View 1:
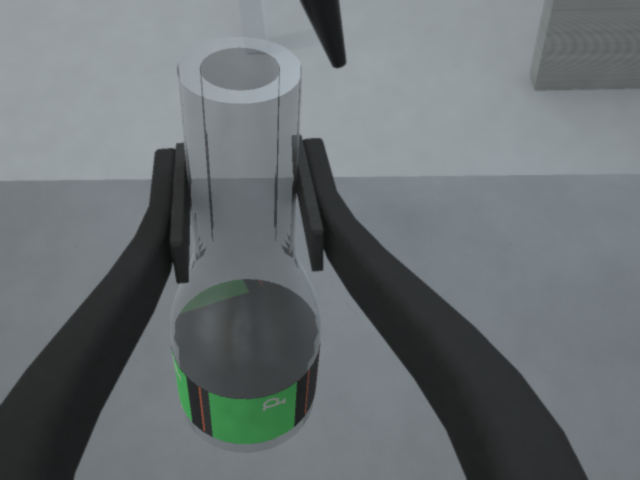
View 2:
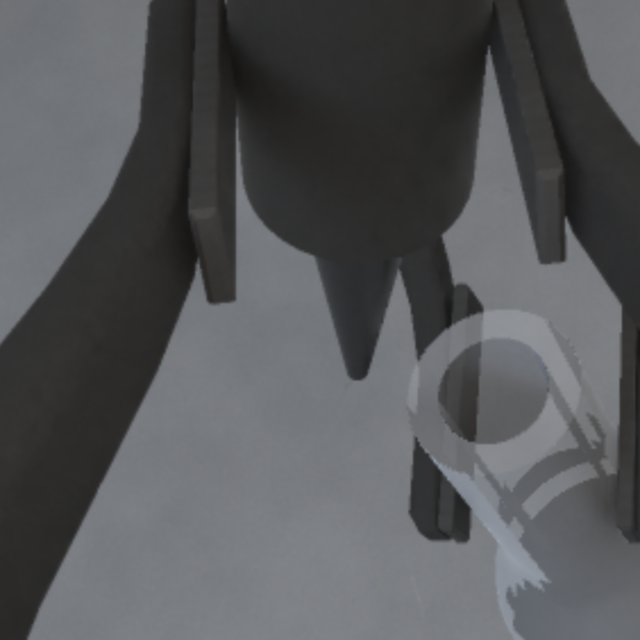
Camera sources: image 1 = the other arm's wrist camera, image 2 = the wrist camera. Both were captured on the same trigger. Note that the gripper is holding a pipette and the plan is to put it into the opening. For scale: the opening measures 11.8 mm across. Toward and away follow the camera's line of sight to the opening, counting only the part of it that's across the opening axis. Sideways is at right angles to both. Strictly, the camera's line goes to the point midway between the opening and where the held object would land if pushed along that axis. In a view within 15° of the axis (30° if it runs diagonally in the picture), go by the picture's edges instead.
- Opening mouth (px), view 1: [240, 68]
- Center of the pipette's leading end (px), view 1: [339, 63]
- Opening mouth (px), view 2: [493, 390]
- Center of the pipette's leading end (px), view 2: [357, 371]
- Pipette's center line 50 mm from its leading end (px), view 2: [360, 53]
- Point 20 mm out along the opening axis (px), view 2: [435, 300]
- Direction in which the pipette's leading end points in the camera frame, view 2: [-0.11, 0.57, 0.81]
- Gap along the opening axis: 1.7 mm
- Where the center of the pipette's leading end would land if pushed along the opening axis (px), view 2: [363, 377]
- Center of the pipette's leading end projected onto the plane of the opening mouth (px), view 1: [338, 73]
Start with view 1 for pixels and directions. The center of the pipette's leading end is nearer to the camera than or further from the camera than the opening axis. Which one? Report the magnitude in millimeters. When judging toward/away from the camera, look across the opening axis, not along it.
Nearer, 0.2 mm
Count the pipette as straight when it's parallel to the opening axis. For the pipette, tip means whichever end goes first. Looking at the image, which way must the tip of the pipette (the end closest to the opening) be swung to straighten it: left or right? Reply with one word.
left
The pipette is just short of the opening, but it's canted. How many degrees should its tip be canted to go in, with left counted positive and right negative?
+18.2°
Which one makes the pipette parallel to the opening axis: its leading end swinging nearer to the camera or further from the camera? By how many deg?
Nearer, 8.0°
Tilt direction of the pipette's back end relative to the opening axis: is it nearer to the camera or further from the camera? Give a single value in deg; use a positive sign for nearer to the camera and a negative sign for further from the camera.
+8.0
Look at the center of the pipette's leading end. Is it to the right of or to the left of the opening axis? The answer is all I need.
Right
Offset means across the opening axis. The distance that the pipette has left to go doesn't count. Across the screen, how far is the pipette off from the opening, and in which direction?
14.5 mm to the right
